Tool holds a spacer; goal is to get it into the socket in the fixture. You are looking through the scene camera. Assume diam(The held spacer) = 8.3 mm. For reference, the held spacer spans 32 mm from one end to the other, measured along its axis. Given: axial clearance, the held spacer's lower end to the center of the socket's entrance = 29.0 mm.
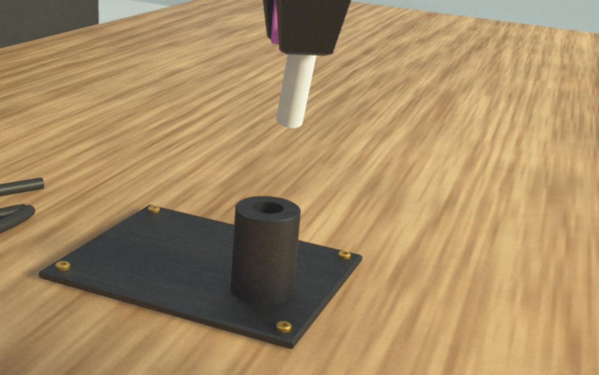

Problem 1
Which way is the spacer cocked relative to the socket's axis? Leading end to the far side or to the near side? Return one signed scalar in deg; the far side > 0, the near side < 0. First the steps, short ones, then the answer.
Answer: If it were straight, the spacer would be seen about 74° from end-on
It's seen about 58° from end-on
Its upper end leans 74 - 58 = 16° to the near side, so its leading end points to the far side
Answer: 16
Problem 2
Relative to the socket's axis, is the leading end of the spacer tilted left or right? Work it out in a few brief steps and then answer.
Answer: Leading end at (289, 120)
20 mm back along its center line: (300, 63)
If it were straight, that would be at (294, 56)
The difference has a component of 5.9 px right
At about 3.35 px/mm, that's 5.9 / 3.35 = 1.8 mm
Its upper end leans asin(1.8 / 20) = 5° that way, so its leading end points left
Answer: left
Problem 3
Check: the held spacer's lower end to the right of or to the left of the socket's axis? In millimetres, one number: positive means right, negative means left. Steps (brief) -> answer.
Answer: Leading end at (289, 120), socket at (268, 207)
Gap along the axis ≈ 29.0 mm
Pushed straight in, it lands at (282, 207)
Its miss has a component of 13.8 px right
Scale that way ≈ 3.11 px/mm
Offset = 13.8 / 3.11 = 4.4 mm
Answer: 4.4
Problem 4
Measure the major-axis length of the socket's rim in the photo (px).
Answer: 31 px
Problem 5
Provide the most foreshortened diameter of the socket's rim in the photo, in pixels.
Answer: 12 px
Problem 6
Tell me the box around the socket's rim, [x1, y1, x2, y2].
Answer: [252, 201, 283, 213]
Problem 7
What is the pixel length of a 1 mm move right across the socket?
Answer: 3.1
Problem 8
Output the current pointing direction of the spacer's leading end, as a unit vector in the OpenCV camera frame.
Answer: [-0.17, 0.78, 0.60]
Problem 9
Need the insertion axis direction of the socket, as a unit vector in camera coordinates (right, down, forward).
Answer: [-0.08, 0.93, 0.35]
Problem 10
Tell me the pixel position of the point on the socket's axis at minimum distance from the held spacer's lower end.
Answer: (274, 120)
